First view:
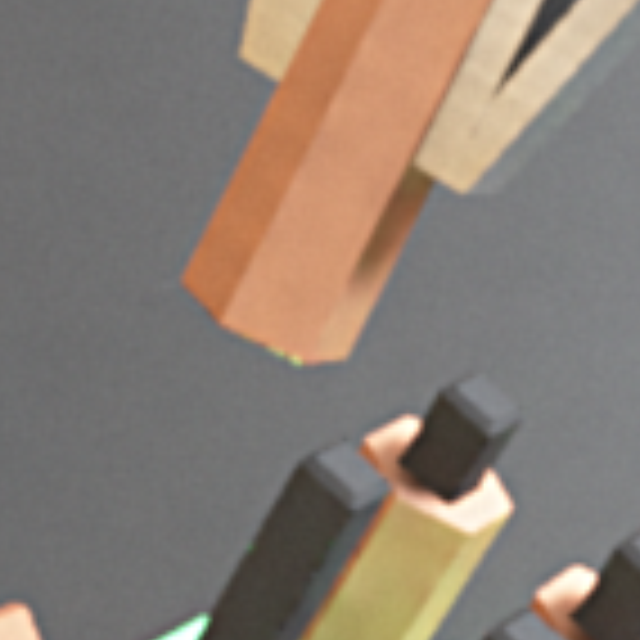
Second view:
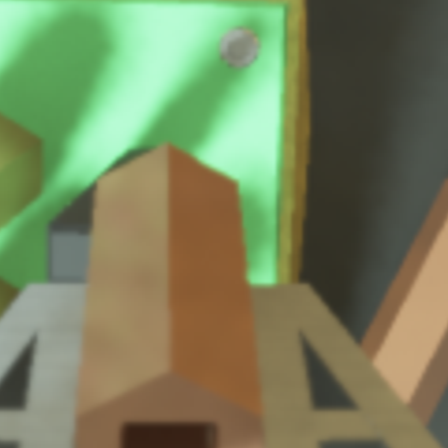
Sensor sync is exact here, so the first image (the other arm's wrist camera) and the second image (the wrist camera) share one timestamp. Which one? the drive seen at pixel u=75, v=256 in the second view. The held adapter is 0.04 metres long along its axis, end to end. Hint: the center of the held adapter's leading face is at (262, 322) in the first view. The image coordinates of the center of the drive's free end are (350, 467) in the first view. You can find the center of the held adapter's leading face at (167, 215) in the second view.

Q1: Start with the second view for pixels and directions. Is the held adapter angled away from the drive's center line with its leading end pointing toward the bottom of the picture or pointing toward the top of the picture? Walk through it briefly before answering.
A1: Leading end at (167, 215)
30 mm back along its center line: (168, 387)
If it were straight, that would be at (109, 298)
The difference has a component of 90.5 px toward the bottom of the picture
At about 12.94 px/mm, that's 90.5 / 12.94 = 7.0 mm
Its tail end leans asin(7.0 / 30) = 13° that way, so its leading end points toward the top of the picture
Final answer: Up

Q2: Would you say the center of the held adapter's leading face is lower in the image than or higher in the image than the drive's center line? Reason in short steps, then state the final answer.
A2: Leading end at (167, 215), drive at (75, 256)
Gap along the axis ≈ 9.1 mm
Pushed straight on, it lands at (180, 196)
Its miss has a component of 63.4 px toward the top of the picture
Scale that way ≈ 9.82 px/mm
Offset = 63.4 / 9.82 = 6.5 mm
Final answer: Higher

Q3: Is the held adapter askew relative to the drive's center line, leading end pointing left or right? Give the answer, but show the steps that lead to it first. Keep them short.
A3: Leading end at (167, 215)
30 mm back along its center line: (168, 387)
If it were straight, that would be at (109, 298)
The difference has a component of 55.9 px right
At about 13.36 px/mm, that's 55.9 / 13.36 = 4.2 mm
Its tail end leans asin(4.2 / 30) = 8° that way, so its leading end points left
Final answer: Left
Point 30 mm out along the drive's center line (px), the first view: (518, 186)
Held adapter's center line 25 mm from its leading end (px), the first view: (399, 49)
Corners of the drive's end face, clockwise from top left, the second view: (49, 229), (101, 232), (100, 283), (49, 280)
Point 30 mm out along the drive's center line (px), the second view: (1, 341)
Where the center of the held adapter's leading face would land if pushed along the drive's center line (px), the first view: (215, 405)

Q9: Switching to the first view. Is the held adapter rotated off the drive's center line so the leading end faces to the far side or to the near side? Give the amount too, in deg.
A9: Near side, 15°

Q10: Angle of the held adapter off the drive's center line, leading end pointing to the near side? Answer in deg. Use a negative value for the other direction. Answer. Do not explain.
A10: 15
